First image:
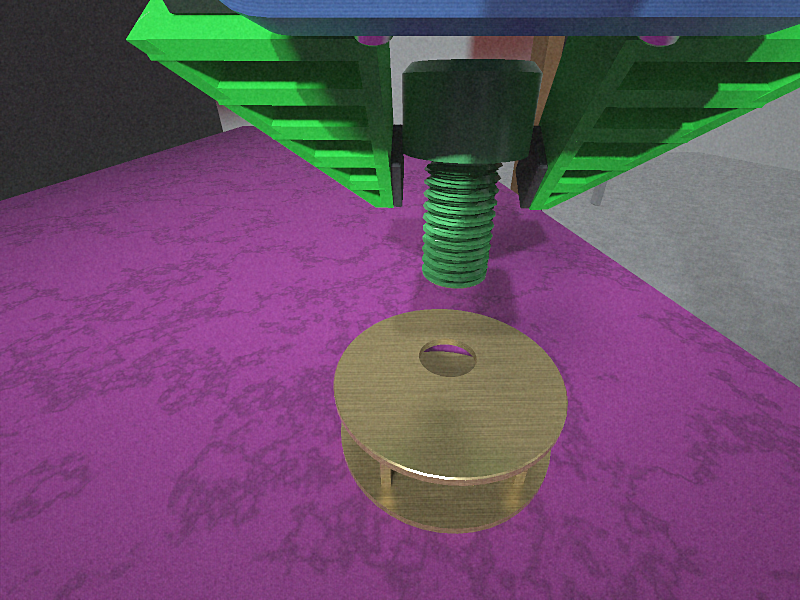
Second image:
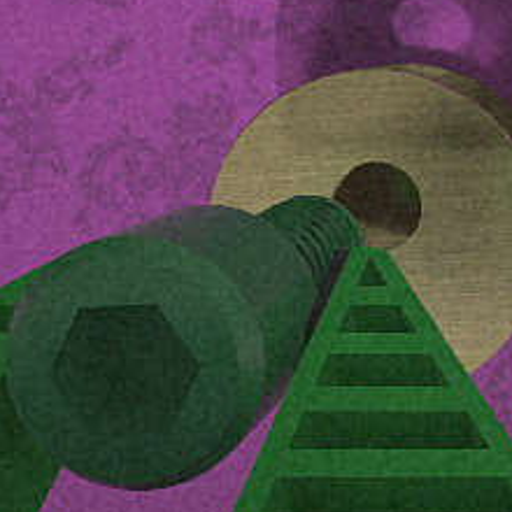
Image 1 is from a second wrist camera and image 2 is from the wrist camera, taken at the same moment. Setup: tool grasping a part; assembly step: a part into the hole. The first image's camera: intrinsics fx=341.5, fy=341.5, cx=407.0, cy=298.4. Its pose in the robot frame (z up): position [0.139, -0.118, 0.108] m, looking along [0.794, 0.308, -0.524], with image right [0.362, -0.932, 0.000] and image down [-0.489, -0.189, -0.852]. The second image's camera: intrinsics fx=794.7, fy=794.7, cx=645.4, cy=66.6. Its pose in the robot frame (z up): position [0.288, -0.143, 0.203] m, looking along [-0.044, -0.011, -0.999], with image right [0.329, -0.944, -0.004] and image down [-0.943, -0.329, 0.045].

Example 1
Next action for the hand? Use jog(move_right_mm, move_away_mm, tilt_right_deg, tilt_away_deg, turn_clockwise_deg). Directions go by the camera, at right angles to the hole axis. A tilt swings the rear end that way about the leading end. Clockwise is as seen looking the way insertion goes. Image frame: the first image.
jog(0.1, 0.0, 0, 0, 0)
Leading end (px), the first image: [453, 273]
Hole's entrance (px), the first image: [447, 356]
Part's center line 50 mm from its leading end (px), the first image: [470, 78]
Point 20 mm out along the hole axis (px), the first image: [451, 309]
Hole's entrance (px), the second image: [376, 206]
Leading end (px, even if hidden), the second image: [313, 246]
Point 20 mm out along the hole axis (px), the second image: [342, 229]
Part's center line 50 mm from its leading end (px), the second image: [139, 361]
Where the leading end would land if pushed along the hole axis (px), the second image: [375, 206]
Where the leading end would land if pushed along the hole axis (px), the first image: [447, 356]
